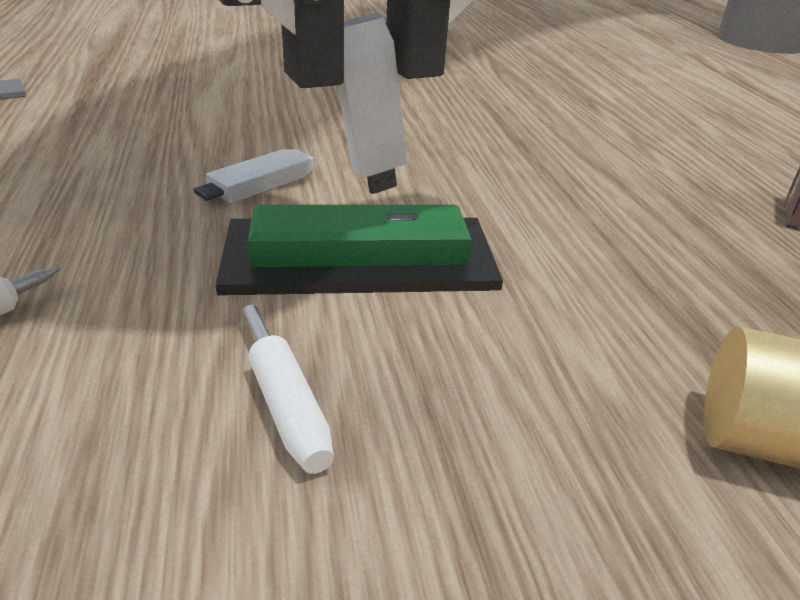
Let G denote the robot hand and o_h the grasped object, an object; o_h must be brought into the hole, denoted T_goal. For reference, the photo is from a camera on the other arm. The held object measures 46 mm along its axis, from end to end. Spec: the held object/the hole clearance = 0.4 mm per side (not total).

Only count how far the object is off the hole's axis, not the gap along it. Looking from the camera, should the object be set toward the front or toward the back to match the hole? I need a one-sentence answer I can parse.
It should be set toward the back.

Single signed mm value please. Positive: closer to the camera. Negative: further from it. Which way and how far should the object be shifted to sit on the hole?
-5

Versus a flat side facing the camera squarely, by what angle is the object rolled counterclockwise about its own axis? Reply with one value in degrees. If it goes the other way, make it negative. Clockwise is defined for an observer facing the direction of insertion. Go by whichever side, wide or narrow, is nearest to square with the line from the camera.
19

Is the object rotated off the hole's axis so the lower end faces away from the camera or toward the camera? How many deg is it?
away, 4 degrees

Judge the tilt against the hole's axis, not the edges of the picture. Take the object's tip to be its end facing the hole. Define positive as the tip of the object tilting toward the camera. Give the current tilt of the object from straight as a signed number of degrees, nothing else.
-4

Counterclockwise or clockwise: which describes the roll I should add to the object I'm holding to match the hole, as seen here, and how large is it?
Clockwise, 19°.

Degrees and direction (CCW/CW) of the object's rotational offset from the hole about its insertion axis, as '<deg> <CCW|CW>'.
19 CCW

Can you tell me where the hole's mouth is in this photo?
[401, 217]

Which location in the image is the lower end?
[383, 188]

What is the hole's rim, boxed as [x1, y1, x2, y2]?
[386, 214, 416, 219]

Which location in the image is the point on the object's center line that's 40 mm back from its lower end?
[362, 44]

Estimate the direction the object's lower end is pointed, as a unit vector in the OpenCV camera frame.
[0.11, 0.76, 0.64]

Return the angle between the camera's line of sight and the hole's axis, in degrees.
62 degrees

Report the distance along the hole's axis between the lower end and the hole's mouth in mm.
11 mm

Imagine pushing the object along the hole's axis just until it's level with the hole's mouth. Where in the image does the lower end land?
[381, 224]

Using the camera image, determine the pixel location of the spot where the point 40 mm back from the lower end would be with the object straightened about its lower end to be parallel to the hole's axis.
[389, 39]

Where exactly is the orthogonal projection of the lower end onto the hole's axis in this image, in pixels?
[403, 181]

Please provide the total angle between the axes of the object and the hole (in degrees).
10 degrees
